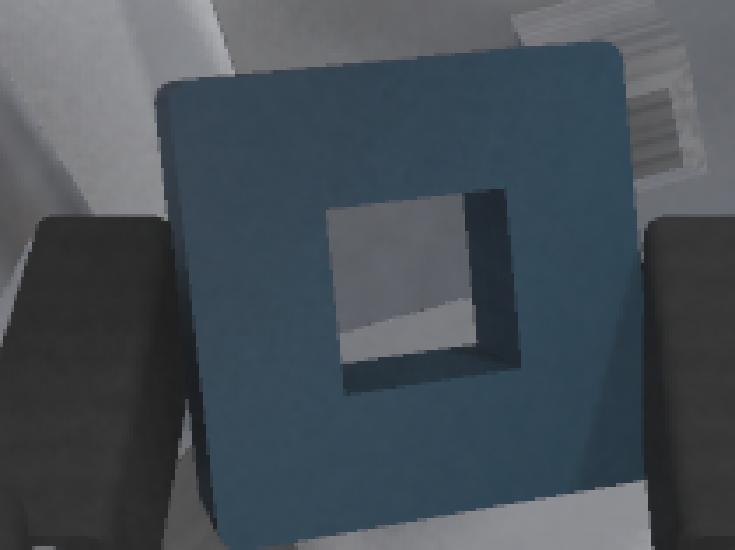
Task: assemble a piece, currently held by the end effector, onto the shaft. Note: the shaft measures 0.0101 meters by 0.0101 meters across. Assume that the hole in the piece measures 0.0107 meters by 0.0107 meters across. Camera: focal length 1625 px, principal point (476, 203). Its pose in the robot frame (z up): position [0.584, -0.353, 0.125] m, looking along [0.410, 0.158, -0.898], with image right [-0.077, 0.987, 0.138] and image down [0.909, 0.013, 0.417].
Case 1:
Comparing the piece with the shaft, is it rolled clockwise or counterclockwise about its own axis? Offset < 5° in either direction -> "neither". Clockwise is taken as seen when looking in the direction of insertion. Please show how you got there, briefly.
Across its leading end, its midline runs from (367, 61) to (408, 477)
Matched to the shaft, that would run from (325, 70) to (449, 466)
So it's rolled about 12° clockwise
Final answer: Clockwise
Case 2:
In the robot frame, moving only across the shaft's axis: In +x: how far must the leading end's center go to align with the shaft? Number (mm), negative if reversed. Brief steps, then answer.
Move right ≈ 18.1 mm, along [-0.41, 0.91, 0.00]
Move away from the camera ≈ 1.7 mm, along [0.91, 0.41, 0.00]
x: 18.1 × -0.41 + 1.7 × 0.91 = -5.9 mm
Final answer: -5.9
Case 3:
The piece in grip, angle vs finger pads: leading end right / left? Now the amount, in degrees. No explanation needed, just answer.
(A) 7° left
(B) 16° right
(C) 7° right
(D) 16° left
D
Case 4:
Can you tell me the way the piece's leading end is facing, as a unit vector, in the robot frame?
[0.35, -0.13, -0.93]
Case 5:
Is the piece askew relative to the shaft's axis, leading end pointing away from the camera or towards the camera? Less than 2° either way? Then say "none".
Away
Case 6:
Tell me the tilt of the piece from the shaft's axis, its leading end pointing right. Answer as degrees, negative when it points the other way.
-15
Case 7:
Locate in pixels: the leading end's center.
(388, 272)
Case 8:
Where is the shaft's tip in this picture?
(633, 139)
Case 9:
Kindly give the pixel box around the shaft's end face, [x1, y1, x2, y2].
[581, 87, 683, 189]
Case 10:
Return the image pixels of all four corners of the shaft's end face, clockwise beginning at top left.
(581, 110), (668, 87), (683, 166), (598, 189)
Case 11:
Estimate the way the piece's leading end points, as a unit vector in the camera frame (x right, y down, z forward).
[-0.28, -0.07, 0.96]
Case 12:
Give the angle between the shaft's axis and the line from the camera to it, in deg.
26°
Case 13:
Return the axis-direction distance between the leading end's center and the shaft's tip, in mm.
8.8 mm
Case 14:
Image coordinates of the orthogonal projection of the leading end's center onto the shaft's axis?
(664, 192)
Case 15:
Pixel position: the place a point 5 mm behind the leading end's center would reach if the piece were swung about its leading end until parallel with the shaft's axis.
(395, 310)
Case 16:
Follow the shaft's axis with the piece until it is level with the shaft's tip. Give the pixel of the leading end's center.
(376, 213)
